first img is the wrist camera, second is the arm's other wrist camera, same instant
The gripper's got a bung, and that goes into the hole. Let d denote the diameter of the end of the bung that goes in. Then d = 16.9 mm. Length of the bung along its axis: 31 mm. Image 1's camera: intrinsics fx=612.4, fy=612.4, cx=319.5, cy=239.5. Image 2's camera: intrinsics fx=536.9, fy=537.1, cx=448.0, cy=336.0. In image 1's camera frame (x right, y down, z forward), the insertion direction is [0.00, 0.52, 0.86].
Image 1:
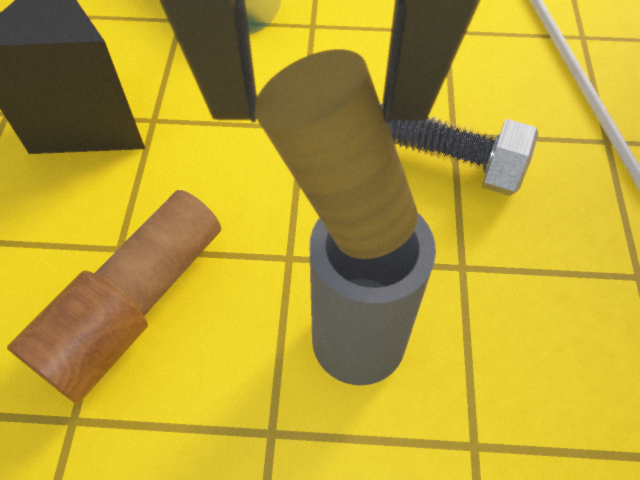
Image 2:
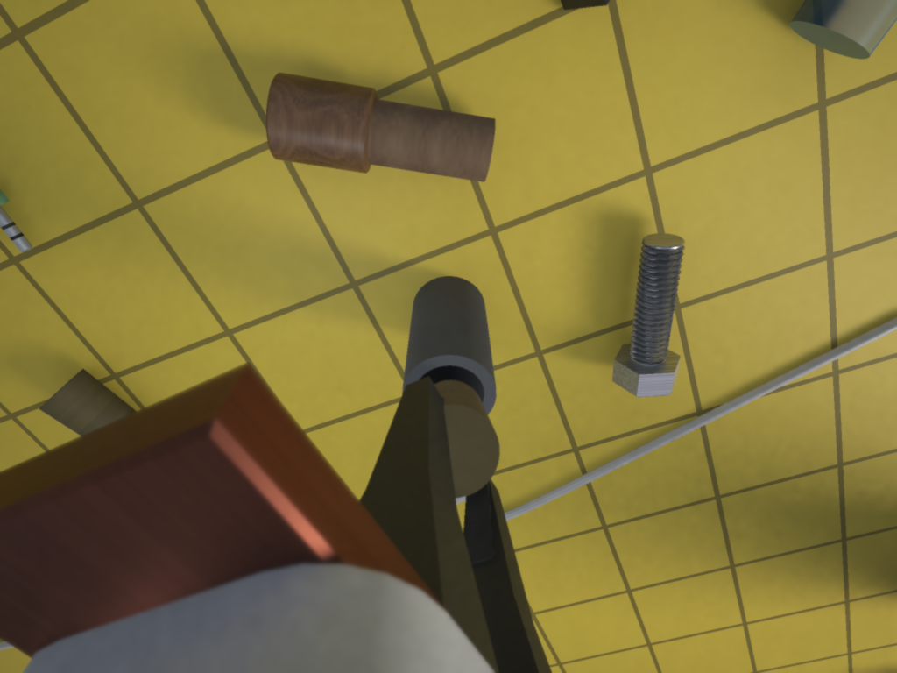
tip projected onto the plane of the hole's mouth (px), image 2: (450, 394)
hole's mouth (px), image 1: (372, 245)
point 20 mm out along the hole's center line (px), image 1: (381, 183)
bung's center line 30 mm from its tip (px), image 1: (311, 92)
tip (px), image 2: (450, 412)
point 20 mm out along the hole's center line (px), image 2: (449, 448)
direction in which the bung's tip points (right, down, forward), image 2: [0.00, -0.10, 1.00]
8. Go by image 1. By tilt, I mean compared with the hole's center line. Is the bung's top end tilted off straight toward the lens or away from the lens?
Away from the lens, 7 degrees.
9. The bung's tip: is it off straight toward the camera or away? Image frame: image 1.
Toward, by 7°.
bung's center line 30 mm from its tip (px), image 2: (451, 450)
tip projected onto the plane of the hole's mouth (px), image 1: (372, 244)
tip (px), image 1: (375, 223)
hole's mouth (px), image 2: (449, 394)
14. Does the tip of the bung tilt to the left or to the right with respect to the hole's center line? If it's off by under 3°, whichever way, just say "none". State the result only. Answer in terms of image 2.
none
